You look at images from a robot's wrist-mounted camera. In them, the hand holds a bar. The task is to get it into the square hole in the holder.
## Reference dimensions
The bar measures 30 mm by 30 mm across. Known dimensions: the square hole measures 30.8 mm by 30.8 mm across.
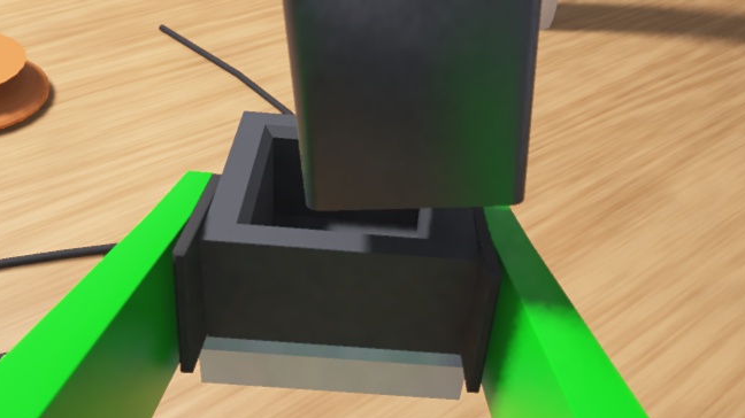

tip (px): [413, 157]
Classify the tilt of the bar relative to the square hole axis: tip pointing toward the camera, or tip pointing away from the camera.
toward
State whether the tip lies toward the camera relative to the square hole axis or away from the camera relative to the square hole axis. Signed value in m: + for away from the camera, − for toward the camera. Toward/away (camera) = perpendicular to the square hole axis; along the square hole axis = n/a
-0.016
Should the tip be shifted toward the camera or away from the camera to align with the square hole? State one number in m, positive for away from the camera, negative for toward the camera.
0.016
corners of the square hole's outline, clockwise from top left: [272, 129], [429, 142], [436, 233], [248, 218]
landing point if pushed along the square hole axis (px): [403, 233]
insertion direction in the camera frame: [-0.09, 0.76, 0.64]
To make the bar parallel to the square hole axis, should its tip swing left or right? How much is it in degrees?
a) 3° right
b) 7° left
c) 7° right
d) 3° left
b
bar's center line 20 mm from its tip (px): [411, 23]
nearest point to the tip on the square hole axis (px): [352, 104]
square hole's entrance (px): [347, 176]
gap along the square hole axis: 0.014 m
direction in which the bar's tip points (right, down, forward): [0.04, 0.80, 0.60]
